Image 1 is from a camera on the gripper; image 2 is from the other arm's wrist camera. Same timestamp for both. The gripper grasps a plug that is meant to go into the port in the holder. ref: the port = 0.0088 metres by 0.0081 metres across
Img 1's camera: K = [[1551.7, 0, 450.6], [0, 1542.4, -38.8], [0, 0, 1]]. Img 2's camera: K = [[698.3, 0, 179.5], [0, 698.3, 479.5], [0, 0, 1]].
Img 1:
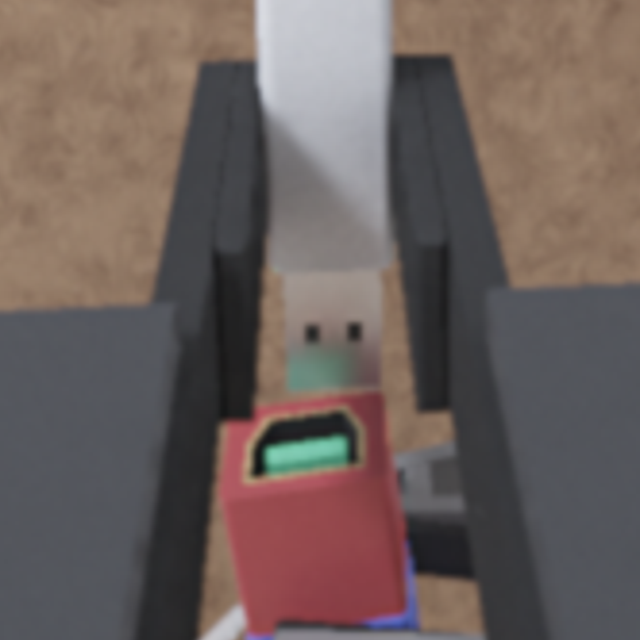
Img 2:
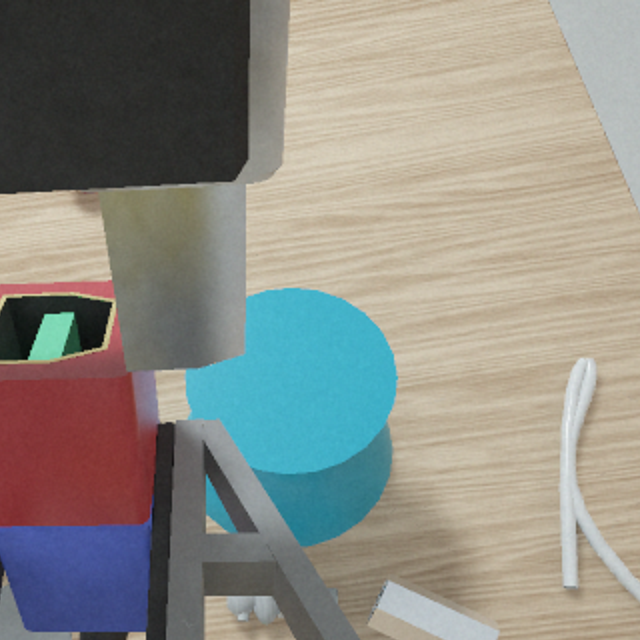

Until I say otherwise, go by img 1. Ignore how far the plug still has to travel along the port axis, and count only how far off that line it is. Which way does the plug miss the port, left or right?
right
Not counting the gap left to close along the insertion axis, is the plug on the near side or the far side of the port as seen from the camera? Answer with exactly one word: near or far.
far
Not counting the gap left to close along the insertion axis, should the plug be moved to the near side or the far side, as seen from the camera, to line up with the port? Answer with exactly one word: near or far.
near
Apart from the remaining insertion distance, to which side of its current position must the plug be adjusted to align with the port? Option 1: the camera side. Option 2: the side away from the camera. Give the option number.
1
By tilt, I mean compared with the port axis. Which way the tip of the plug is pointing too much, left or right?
It points too much to the left.
